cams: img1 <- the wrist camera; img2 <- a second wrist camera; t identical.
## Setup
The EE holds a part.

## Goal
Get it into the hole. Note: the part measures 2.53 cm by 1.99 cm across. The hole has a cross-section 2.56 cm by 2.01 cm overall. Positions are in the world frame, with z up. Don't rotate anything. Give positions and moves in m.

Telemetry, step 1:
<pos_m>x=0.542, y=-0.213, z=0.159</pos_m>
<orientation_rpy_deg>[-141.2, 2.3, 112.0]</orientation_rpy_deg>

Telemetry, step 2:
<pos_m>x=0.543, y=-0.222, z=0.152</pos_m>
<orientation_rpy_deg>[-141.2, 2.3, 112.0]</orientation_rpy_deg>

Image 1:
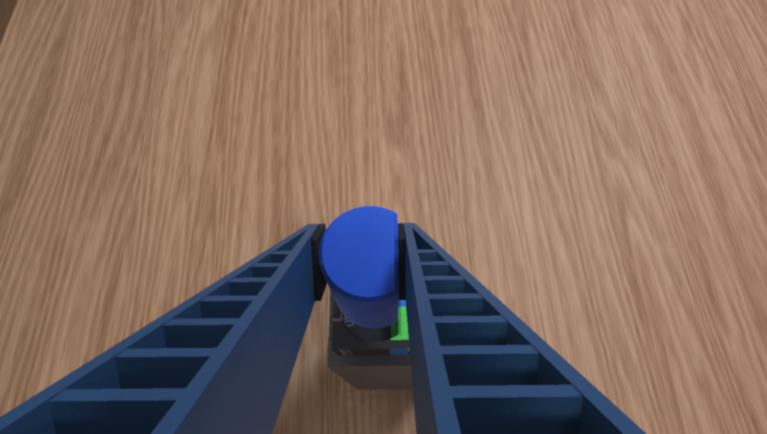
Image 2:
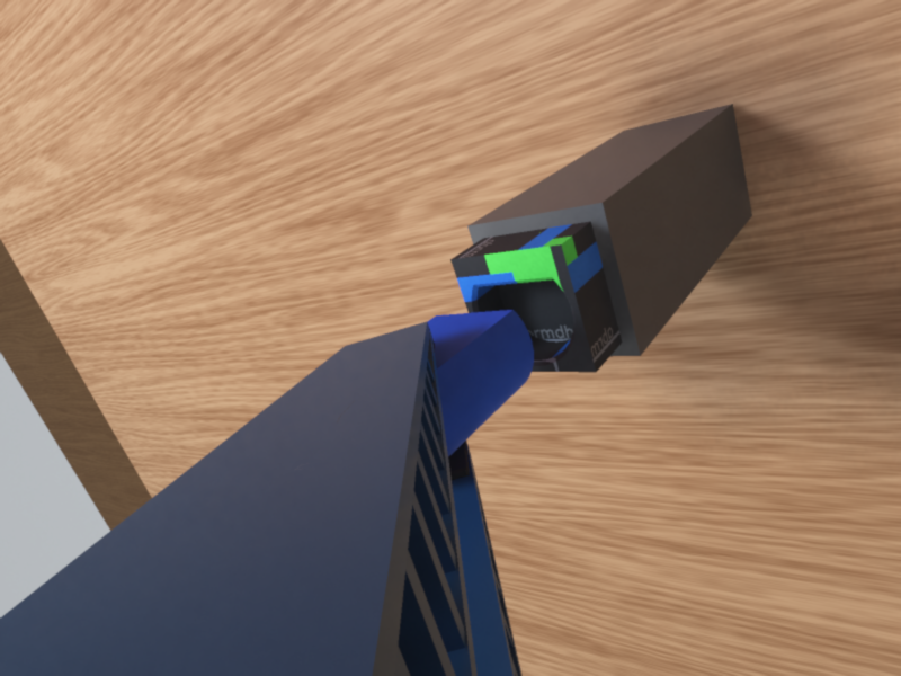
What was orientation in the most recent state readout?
[-141.2, 2.3, 112.0]

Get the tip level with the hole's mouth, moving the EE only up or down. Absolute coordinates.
x=0.543, y=-0.222, z=0.138

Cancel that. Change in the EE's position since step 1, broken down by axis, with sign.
x=0.001, y=-0.009, z=-0.007
